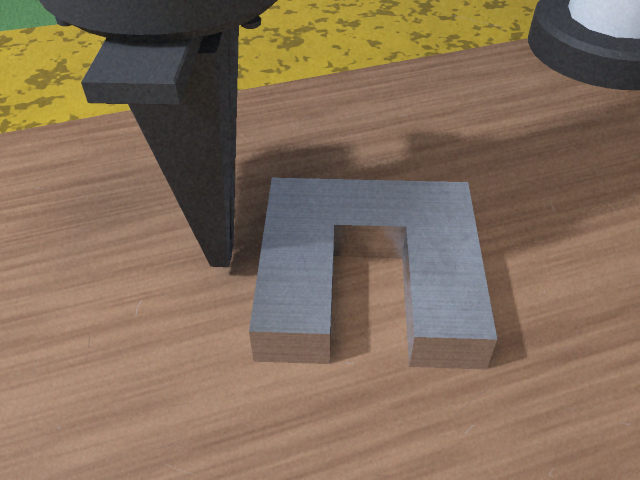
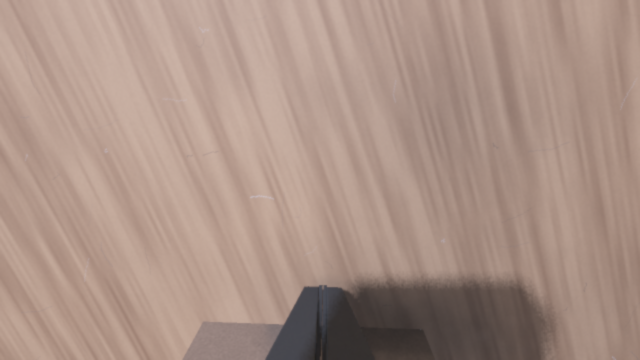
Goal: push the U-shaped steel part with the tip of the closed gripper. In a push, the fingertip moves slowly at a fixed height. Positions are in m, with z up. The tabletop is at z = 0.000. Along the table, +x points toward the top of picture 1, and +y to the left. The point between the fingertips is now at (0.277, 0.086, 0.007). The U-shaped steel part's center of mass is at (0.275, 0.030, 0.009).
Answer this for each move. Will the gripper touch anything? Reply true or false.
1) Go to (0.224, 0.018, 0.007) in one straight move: true
